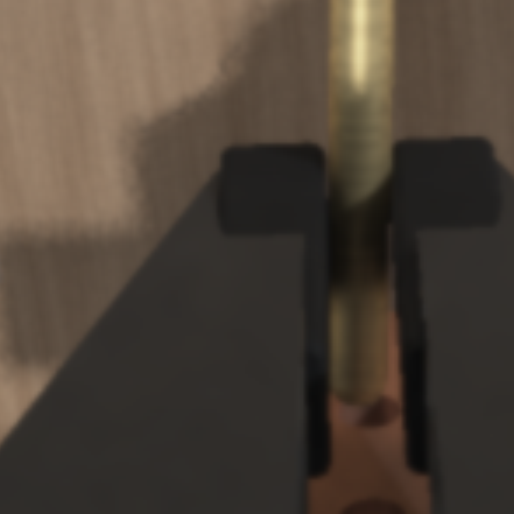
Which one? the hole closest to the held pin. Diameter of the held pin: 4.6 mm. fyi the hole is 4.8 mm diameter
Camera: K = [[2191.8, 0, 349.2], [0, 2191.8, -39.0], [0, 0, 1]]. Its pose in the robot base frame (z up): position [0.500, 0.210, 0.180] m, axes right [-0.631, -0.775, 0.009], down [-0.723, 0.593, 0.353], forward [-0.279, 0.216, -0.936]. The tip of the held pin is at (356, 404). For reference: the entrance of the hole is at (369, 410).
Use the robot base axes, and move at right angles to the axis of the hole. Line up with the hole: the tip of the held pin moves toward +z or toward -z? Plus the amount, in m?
-z, 0.001 m
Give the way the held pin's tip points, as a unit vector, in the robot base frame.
[-0.75, 0.63, 0.18]
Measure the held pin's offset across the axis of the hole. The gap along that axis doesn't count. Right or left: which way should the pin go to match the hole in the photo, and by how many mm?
Right, 1 mm
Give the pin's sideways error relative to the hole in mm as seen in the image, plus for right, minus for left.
-1 mm
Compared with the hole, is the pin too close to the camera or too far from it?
Too close
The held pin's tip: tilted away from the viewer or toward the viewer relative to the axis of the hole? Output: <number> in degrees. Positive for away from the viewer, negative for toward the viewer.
-11
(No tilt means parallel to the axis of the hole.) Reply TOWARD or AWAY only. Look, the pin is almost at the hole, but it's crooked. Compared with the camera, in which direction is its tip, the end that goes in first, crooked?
TOWARD
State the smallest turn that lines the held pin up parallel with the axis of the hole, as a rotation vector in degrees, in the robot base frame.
[-6, -8, 3]
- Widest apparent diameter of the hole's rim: 64 px
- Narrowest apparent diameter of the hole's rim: 35 px
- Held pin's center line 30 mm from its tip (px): (361, 5)
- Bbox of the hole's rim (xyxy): [337, 393, 401, 428]
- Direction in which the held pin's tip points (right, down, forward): [-0.01, 0.98, 0.17]
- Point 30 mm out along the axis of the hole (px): (356, 40)
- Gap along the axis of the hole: 0.001 m
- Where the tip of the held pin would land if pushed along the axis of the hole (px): (357, 421)
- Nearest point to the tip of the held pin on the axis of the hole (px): (368, 393)
